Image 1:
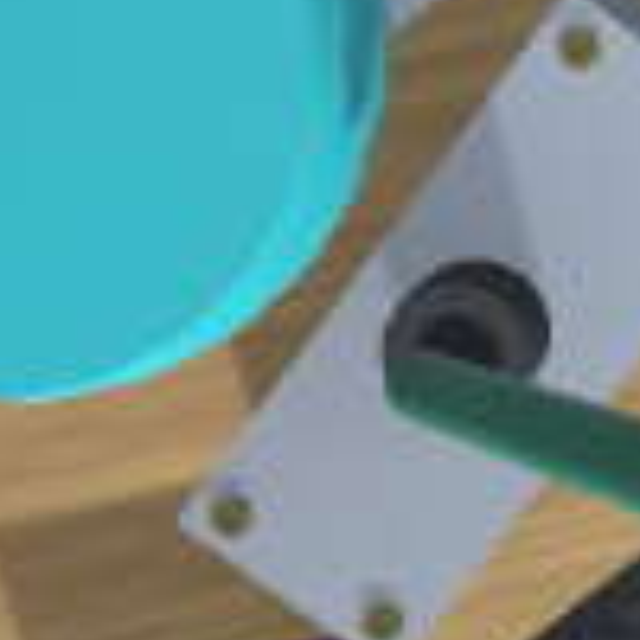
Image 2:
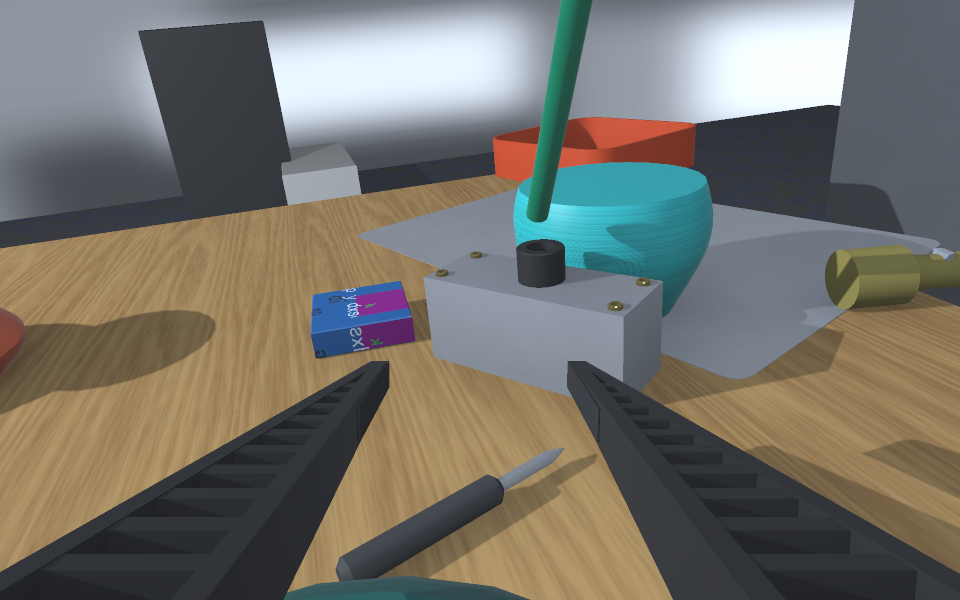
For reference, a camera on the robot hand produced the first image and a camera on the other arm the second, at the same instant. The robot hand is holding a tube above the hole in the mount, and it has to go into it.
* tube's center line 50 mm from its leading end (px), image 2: (557, 105)
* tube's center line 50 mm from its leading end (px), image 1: (589, 446)
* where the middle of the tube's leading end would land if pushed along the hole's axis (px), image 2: (538, 245)
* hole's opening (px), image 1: (456, 356)

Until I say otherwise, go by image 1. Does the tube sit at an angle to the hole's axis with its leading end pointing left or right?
left

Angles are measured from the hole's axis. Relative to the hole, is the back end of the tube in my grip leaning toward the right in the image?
Yes
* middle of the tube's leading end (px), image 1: (420, 385)
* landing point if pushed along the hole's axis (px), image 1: (442, 359)
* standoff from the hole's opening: 12.3 mm

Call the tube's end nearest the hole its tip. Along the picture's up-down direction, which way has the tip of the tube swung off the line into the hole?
Downward
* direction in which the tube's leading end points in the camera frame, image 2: [-0.05, 0.58, 0.81]
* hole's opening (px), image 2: (540, 246)

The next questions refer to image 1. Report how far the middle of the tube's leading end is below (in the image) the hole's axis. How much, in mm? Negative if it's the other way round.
0.4

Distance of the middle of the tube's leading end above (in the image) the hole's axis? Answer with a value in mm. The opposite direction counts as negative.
-0.4
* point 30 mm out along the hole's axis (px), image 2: (536, 168)
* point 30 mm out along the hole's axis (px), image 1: (399, 425)
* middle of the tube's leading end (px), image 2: (537, 214)
